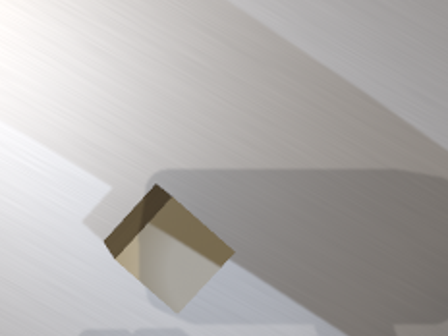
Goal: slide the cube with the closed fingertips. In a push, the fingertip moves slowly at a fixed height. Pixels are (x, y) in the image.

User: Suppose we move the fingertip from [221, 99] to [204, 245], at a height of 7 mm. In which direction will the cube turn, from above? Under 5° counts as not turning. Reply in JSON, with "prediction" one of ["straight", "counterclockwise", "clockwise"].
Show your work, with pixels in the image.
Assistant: In the image, it goes mostly down.
The center of mass is at [166, 246]. Projected to the push's height, it's at [162, 242].
The push's line passes right of the center of mass.
Pushing down, right of the center of mass, turns it clockwise.
Answer: {"prediction": "clockwise"}
